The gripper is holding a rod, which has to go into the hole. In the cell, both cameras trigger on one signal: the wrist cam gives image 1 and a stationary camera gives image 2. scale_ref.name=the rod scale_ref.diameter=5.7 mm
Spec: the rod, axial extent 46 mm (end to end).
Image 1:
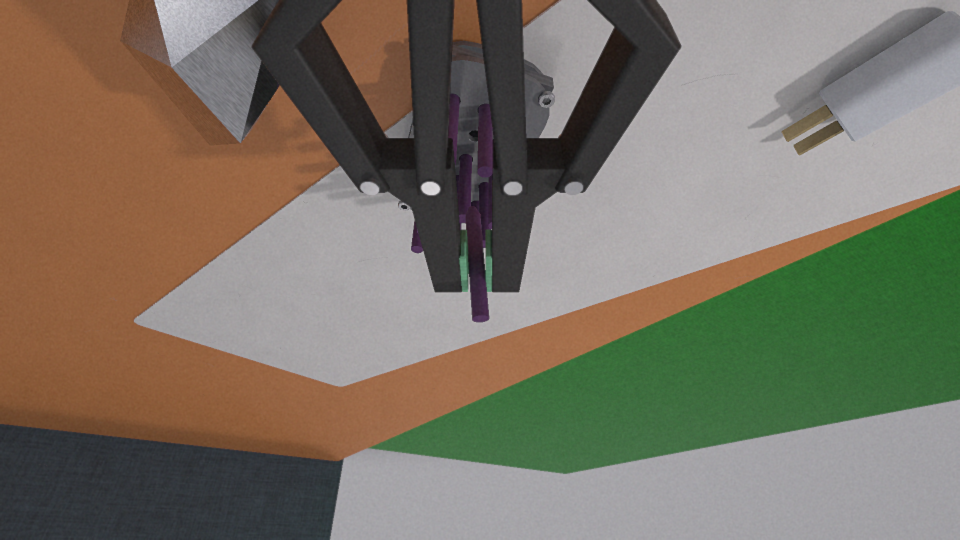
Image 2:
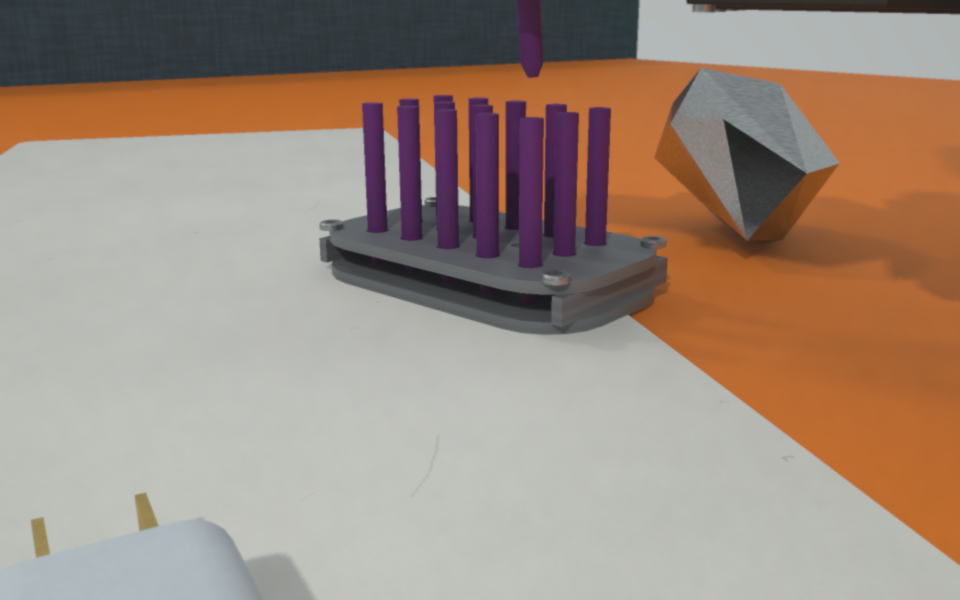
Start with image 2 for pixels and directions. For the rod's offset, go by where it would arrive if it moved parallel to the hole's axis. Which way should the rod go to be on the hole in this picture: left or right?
left
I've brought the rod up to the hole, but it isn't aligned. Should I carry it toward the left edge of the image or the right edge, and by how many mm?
The left edge, 2.4 mm
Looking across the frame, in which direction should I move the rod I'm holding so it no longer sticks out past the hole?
To the left.
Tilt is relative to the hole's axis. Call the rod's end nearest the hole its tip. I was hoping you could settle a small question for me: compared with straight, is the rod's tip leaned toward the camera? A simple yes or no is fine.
No
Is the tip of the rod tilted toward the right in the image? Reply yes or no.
yes
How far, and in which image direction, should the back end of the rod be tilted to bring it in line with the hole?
4° to the right
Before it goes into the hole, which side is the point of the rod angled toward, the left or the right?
It's angled toward the right.
